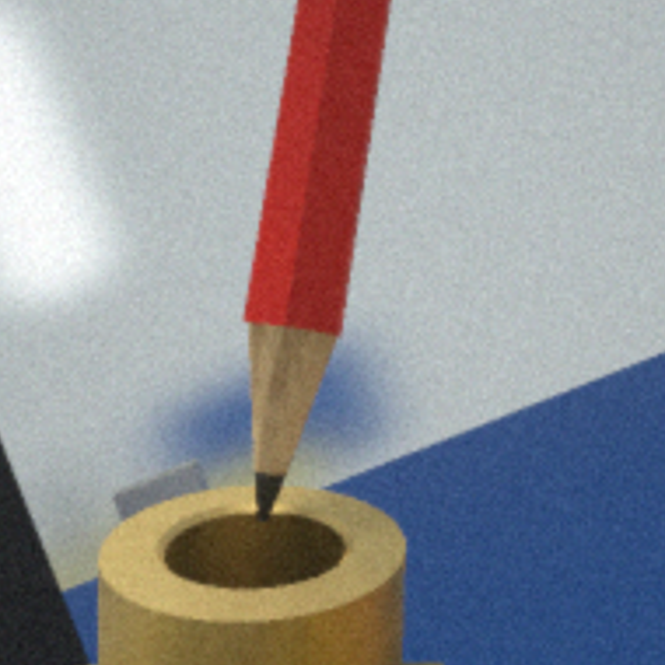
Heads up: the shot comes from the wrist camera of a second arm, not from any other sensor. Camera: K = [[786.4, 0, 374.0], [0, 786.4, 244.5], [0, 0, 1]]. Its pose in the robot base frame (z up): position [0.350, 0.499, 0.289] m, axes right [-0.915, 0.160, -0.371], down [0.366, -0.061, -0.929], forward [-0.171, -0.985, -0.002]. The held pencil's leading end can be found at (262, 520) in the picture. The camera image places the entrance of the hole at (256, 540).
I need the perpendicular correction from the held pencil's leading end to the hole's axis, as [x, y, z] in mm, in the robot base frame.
[0.6, 1.9, 0.0]

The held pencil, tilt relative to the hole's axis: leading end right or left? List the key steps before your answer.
Leading end at (262, 520)
30 mm back along its center line: (312, 208)
If it were straight, that would be at (267, 197)
The difference has a component of 47.4 px right
At about 10.61 px/mm, that's 47.4 / 10.61 = 4.5 mm
Its back end leans asin(4.5 / 30) = 9° that way, so its leading end points left
Final answer: left

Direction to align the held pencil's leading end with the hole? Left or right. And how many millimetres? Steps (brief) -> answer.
Leading end at (262, 520), hole at (256, 540)
Gap along the axis ≈ 1.0 mm
Pushed straight in, it lands at (262, 531)
Its miss has a component of 5.9 px right
Scale that way ≈ 11.02 px/mm
Offset = 5.9 / 11.02 = 0.5 mm
Final answer: left, 0.5 mm

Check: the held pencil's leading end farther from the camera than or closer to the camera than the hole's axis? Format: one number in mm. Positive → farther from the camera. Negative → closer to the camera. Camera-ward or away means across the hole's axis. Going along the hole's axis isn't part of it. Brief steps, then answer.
Leading end at (262, 520), hole at (256, 540)
Gap along the axis ≈ 1.0 mm
Pushed straight in, it lands at (262, 531)
Its miss has a component of 9.1 px farther from the camera
Scale that way ≈ 4.73 px/mm
Offset = 9.1 / 4.73 = 1.9 mm
Final answer: 1.9

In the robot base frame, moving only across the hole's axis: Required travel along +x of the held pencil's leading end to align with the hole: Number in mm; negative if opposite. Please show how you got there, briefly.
Move right ≈ -0.5 mm, along [-0.92, 0.02, -0.38]
Move farther from the camera ≈ -1.9 mm, along [-0.07, -0.99, 0.11]
x: -0.5 × -0.92 + -1.9 × -0.07 = 0.6 mm
Final answer: 0.6

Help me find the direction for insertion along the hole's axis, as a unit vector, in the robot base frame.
[0.38, -0.13, -0.92]

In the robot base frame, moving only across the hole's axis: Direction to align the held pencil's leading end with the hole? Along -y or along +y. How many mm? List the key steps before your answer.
Move right ≈ -0.5 mm, along [-0.92, 0.02, -0.38]
Move farther from the camera ≈ -1.9 mm, along [-0.07, -0.99, 0.11]
y: -0.5 × 0.02 + -1.9 × -0.99 = 1.9 mm
Final answer: +y, 1.9 mm

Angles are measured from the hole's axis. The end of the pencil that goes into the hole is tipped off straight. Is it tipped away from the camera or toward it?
toward

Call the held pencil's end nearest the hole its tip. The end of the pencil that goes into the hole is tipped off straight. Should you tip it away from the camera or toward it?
away
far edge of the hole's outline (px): (257, 505)
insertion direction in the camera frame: [-0.02, 1.00, 0.07]
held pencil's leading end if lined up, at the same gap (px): (256, 529)
